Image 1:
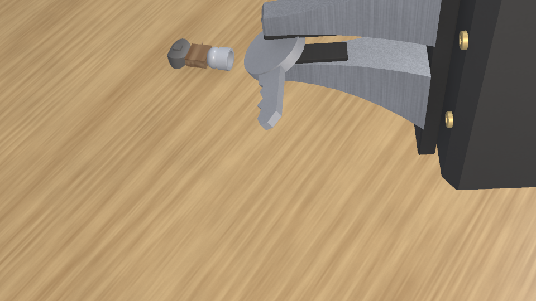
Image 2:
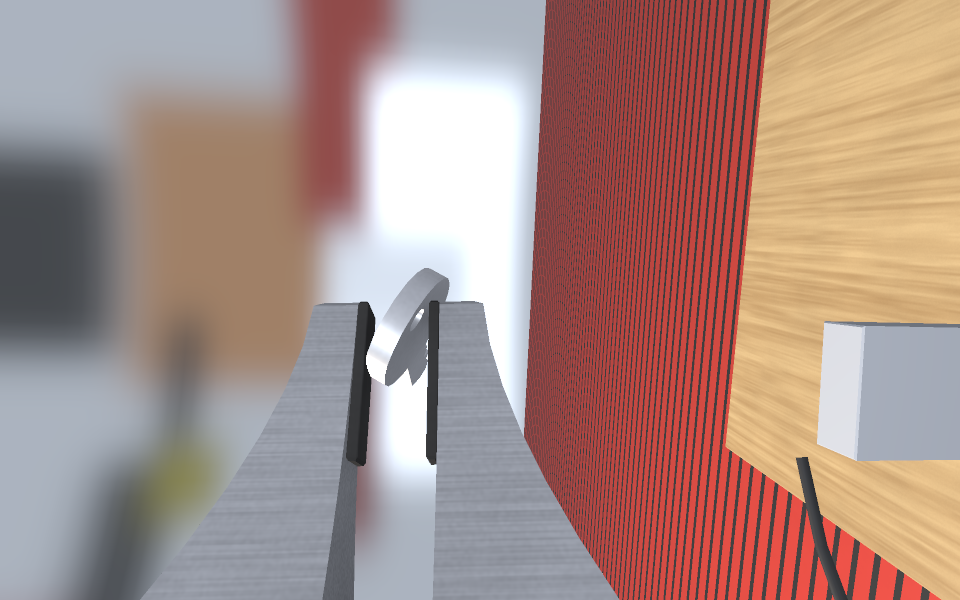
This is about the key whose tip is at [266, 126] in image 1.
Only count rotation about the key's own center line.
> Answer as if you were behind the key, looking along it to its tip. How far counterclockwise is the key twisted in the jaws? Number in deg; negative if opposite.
-30
